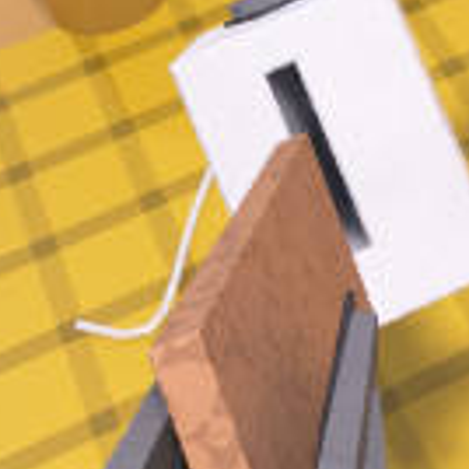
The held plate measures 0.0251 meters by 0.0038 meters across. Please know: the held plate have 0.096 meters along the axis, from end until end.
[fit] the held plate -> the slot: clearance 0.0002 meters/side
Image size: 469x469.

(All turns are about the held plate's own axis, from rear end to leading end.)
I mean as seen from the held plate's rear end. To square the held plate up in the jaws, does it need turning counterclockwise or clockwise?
clockwise
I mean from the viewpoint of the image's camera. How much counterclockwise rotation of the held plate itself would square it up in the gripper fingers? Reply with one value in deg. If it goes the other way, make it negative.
-23
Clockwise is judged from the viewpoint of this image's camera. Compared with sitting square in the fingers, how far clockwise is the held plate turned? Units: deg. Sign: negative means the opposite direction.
-23
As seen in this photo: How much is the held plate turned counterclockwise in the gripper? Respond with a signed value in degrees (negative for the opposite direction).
+23
